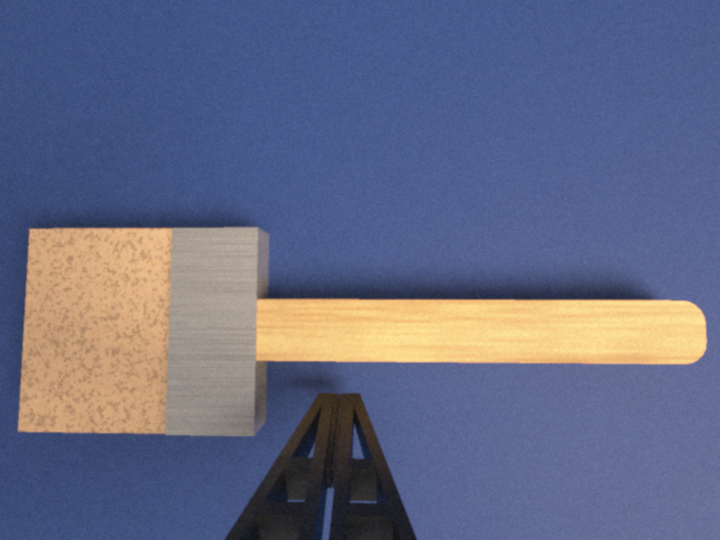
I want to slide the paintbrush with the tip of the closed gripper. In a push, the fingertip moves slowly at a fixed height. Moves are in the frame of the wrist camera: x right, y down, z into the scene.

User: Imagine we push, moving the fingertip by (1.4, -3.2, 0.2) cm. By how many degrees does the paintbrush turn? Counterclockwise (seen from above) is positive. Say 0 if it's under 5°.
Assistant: 14
